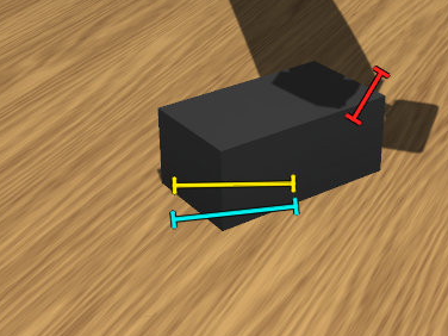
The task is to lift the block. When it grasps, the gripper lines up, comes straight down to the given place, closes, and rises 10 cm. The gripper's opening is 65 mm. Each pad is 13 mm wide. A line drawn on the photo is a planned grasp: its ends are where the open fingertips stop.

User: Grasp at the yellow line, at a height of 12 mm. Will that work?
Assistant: No.
